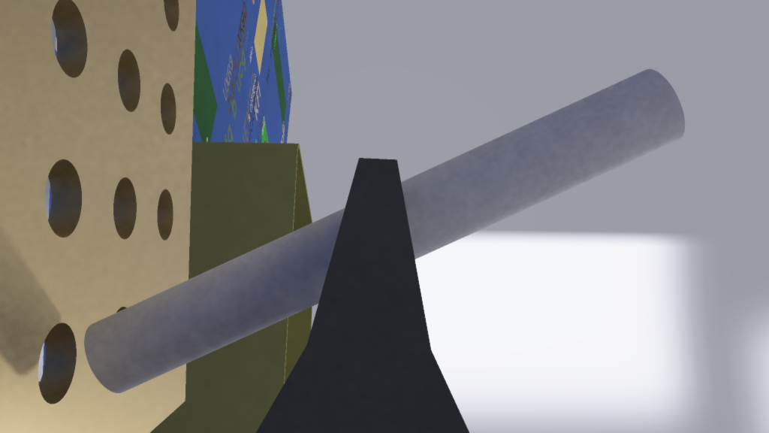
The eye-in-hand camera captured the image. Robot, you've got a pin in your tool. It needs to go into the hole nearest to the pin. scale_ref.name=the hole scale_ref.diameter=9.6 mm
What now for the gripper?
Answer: Tilt the pin's tail end 24° down in the image and 10° farther from the camera, pivoting on its leading end. Move the pin 0.001 m down in the image and 0.002 m closer to the camera. Then push it straight in.
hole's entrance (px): (58, 362)
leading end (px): (108, 357)
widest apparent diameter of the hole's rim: 82 px
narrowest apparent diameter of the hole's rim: 37 px
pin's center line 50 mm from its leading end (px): (477, 189)
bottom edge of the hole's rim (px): (53, 404)
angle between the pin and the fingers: 109°
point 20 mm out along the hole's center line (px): (225, 363)
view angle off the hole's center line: 65°
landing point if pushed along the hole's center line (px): (65, 357)
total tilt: 26°
